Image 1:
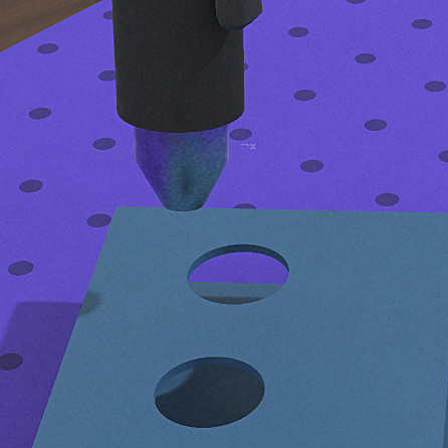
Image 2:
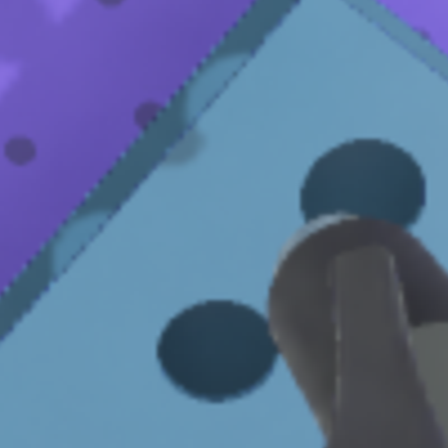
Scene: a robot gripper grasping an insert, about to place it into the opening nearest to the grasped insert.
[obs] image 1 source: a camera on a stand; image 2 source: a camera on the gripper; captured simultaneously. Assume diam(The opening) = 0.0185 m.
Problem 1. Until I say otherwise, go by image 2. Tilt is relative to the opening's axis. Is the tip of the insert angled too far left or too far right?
Too far left
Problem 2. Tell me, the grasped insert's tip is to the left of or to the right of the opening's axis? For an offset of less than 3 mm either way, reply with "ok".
Left
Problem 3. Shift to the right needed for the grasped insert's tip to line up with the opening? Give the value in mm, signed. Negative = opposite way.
+7.8
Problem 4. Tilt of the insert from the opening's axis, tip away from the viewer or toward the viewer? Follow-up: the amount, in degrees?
Away, 3.9°
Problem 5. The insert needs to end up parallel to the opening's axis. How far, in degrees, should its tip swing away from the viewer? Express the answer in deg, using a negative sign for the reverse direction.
-3.9
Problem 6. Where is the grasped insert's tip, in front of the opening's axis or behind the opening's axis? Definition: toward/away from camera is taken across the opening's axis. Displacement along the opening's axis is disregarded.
In front
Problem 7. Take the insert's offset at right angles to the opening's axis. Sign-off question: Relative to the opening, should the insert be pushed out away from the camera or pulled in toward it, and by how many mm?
Out away from the camera, 3.7 mm
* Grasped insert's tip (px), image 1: (183,202)
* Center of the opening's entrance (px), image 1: (238,273)
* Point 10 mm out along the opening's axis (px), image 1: (233,228)
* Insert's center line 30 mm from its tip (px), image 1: (178,38)
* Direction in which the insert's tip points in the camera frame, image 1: [-0.03, 0.90, 0.43]
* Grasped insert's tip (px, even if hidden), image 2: (318,248)
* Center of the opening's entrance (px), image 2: (363,196)
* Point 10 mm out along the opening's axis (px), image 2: (373,228)
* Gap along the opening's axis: 18.1 mm
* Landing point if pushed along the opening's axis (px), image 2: (305,189)
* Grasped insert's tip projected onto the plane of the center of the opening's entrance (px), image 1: (193,286)
